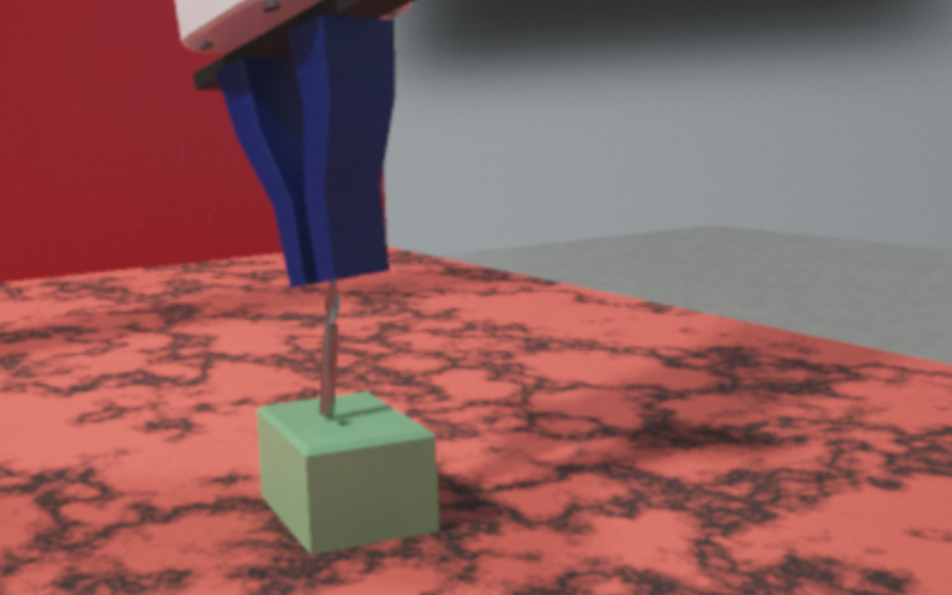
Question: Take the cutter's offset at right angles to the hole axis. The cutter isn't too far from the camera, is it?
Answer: Yes, it is.

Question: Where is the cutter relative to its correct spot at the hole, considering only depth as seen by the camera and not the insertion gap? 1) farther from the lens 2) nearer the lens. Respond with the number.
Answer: 1

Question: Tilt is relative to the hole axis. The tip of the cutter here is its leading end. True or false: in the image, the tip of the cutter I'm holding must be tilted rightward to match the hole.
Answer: True

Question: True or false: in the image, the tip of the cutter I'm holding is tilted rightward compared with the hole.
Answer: False

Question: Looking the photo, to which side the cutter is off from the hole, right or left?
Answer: Left
